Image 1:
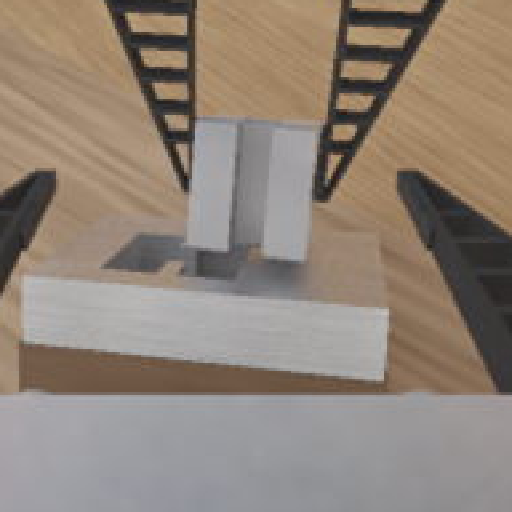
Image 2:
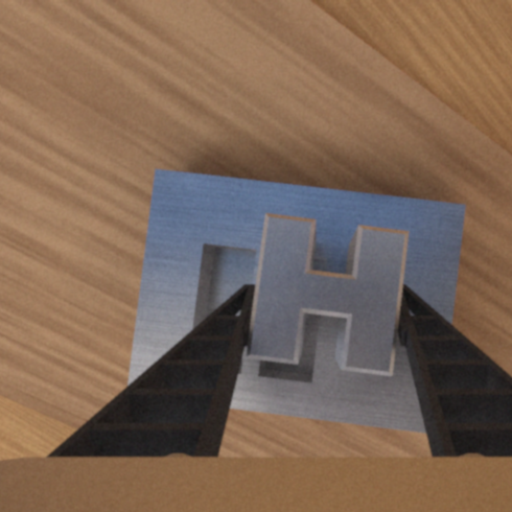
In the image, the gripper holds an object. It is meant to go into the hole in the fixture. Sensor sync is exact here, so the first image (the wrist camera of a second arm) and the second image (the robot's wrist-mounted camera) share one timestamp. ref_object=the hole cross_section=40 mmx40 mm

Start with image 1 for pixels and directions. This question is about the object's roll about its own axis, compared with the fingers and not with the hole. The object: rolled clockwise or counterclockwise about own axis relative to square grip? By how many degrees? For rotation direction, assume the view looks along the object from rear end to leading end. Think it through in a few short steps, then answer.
Across its leading end, its midline runs from (201, 236) to (304, 248)
Square in the fingers, that would run from (200, 238) to (304, 247)
So it's rolled about 7° clockwise
Answer: clockwise, 7 degrees
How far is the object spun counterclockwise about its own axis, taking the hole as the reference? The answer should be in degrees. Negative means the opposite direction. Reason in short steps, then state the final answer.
Across its leading end, its midline runs from (201, 236) to (304, 248)
Matched to the hole, that would run from (201, 236) to (304, 248)
So it's rolled about 0°
Answer: 0
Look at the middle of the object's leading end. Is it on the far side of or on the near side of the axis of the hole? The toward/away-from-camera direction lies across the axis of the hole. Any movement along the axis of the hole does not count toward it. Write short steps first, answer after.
Leading end at (252, 242), hole at (182, 254)
Gap along the axis ≈ 3.4 mm
Pushed straight in, it lands at (252, 252)
Its miss has a component of 3.2 px to the far side
Scale that way ≈ 0.96 px/mm
Offset = 3.2 / 0.96 = 3.3 mm
Answer: far side
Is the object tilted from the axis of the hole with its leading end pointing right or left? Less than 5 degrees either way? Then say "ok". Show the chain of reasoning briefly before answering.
Leading end at (252, 242)
30 mm back along its center line: (260, 149)
If it were straight, that would be at (256, 149)
The difference has a component of 4.5 px right
At about 3.2 px/mm, that's 4.5 / 3.2 = 1.4 mm
Its rear end leans asin(1.4 / 30) = 3° that way, so its leading end points left
Answer: ok
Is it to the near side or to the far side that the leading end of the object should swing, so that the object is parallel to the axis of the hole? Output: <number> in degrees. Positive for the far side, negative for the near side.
+3
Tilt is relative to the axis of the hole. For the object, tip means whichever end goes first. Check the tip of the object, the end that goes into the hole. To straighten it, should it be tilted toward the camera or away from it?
Away from it
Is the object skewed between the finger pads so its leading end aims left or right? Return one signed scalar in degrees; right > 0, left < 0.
-1
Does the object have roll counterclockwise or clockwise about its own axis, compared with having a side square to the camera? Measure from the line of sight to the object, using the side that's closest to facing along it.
clockwise
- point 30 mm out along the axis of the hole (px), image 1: (184, 160)
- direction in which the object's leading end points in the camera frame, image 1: [-0.08, 0.99, 0.12]
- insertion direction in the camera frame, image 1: [-0.03, 0.99, 0.17]
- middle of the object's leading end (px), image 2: (325, 298)
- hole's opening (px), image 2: (257, 312)
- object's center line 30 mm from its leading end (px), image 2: (327, 295)
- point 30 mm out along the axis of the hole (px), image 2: (239, 318)
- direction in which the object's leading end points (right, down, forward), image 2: [-0.02, 0.07, 1.00]
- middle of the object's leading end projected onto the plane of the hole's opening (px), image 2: (325, 298)
